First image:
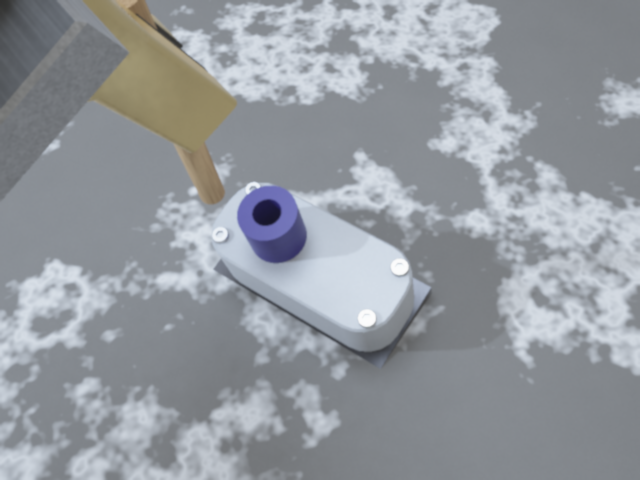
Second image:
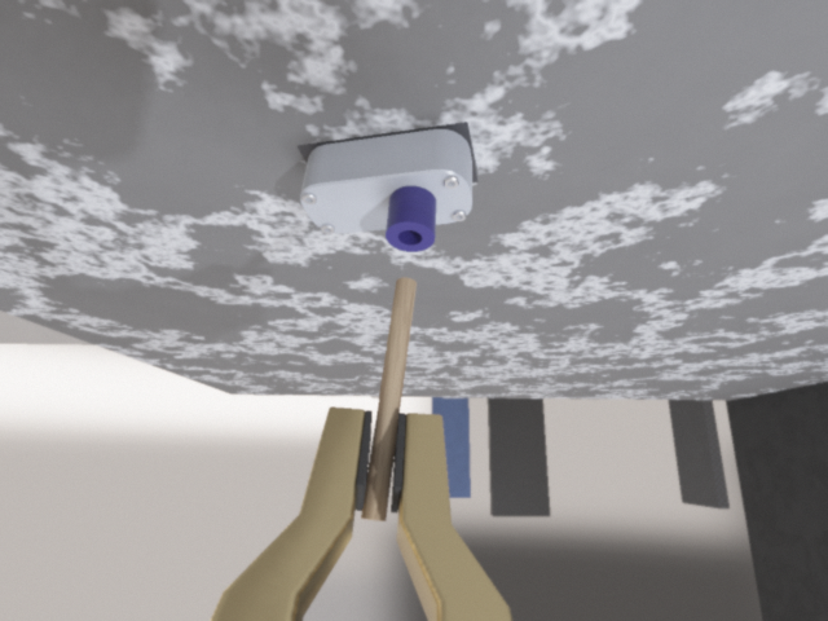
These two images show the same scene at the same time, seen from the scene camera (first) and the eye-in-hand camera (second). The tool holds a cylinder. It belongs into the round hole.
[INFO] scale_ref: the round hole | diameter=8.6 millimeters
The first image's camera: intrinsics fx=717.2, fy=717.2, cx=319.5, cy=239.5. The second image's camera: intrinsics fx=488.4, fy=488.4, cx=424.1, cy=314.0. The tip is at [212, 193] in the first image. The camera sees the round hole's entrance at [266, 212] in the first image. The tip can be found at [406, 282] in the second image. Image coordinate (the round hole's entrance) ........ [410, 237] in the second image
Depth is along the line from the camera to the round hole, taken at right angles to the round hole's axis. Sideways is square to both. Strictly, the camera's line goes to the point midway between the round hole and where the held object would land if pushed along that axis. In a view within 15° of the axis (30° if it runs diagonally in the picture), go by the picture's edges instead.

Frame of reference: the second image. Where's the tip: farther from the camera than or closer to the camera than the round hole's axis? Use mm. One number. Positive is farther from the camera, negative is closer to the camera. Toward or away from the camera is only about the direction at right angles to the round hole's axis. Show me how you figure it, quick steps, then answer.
The second image: tip at [406, 282], round hole at [410, 237]
The first image: tip at [212, 193], round hole at [266, 212]
Let g be the gap along the axis, d the offset away from the second image's camera, and s the offset to the right in the second image
s ≈ 0.0 mm
In the second image it looks 13.8 mm out along the axis: 0.8 g + 0.6 d = 13.8
In the first image it looks -10.1 mm across the axis (right is positive): 0.96 d - 0.27 s = -10.1
Solving: g = 25.1 mm, d = -10.5 mm
Answer: -10.5
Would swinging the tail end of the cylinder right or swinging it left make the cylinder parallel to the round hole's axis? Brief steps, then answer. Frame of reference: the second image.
Tip at [406, 282]
50 mm back along its center line: [383, 446]
If it were straight, that would be at [393, 445]
The difference has a component of 9.5 px left
At about 3.81 px/mm, that's 9.5 / 3.81 = 2.5 mm
Its tail end leans asin(2.5 / 50) = 3° that way, so its tip points right
Answer: right
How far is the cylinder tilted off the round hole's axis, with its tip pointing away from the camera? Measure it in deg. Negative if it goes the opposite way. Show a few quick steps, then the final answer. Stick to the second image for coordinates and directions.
If it were straight, the cylinder would be seen about 58° from end-on
It's seen about 61° from end-on
Its tail end leans 61 - 58 = 3° farther from the camera, so its tip points closer to the camera
Answer: -3
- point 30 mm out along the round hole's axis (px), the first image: [240, 157]
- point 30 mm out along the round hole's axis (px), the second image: [404, 312]
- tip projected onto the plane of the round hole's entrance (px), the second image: [411, 218]
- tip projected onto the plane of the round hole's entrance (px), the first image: [238, 236]
